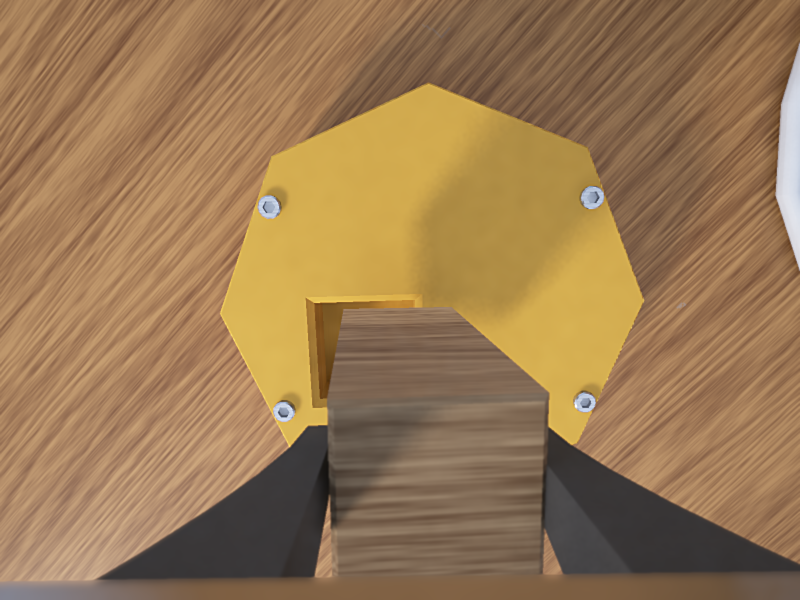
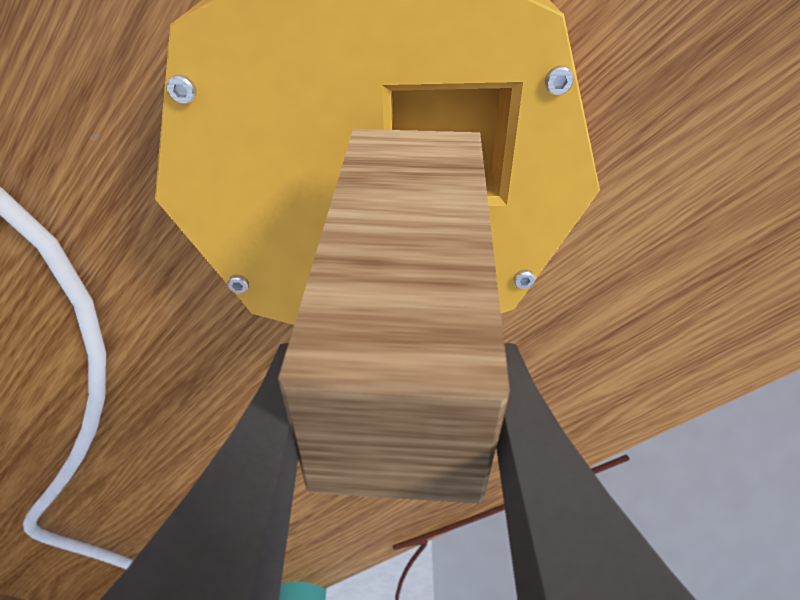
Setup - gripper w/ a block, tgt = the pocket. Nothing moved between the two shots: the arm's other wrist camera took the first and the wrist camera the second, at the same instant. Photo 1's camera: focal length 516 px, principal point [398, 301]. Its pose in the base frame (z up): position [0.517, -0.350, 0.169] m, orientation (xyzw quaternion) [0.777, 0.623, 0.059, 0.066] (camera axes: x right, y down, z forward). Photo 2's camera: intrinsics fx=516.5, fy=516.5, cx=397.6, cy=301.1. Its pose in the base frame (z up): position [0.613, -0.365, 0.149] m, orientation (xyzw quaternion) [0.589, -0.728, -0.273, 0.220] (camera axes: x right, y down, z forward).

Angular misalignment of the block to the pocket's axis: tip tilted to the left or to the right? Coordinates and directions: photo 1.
Left
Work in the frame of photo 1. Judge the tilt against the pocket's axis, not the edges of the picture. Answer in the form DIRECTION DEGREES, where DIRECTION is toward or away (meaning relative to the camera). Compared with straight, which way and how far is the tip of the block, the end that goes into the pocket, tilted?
away 2
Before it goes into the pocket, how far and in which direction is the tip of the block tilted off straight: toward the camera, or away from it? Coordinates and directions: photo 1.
2° away from the camera
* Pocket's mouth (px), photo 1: [366, 352]
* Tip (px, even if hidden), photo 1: [398, 359]
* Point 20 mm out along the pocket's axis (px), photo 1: [362, 374]
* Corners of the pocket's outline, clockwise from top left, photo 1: [313, 304], [415, 301], [417, 398], [318, 401]
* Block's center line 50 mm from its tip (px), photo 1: [421, 438]
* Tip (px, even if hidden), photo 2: [415, 185]
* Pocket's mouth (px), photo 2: [449, 150]
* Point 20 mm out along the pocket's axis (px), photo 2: [456, 189]
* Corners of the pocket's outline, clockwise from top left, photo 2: [390, 93], [513, 90], [500, 199], [394, 201]
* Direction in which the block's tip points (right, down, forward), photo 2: [0.07, -0.68, 0.73]
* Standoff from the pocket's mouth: 14 mm
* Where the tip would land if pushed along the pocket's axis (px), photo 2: [413, 157]
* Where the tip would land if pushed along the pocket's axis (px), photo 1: [397, 345]
